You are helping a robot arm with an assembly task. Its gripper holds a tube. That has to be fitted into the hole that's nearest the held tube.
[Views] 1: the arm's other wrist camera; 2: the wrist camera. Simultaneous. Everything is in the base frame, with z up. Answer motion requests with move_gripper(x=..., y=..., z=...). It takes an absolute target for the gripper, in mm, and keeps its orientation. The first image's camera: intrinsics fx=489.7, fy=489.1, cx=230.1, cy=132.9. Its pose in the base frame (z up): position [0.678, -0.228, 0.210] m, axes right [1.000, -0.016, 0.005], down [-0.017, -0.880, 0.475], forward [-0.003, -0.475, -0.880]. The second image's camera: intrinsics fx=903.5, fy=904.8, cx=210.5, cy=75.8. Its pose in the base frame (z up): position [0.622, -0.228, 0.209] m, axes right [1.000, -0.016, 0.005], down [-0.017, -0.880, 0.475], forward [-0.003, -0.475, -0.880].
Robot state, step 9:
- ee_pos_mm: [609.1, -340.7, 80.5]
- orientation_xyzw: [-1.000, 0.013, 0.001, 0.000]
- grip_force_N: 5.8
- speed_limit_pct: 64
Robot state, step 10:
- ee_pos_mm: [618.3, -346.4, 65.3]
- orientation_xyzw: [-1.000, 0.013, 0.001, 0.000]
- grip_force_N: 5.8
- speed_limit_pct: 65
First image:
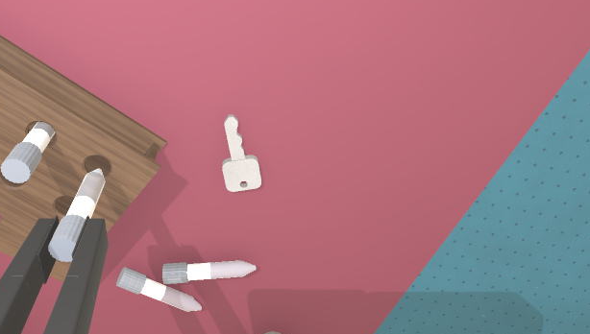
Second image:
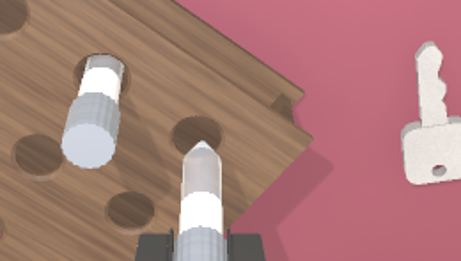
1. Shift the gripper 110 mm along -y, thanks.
move_gripper(x=618.3, y=-456.4, z=65.3)

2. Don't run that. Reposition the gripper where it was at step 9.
move_gripper(x=609.1, y=-340.7, z=80.5)
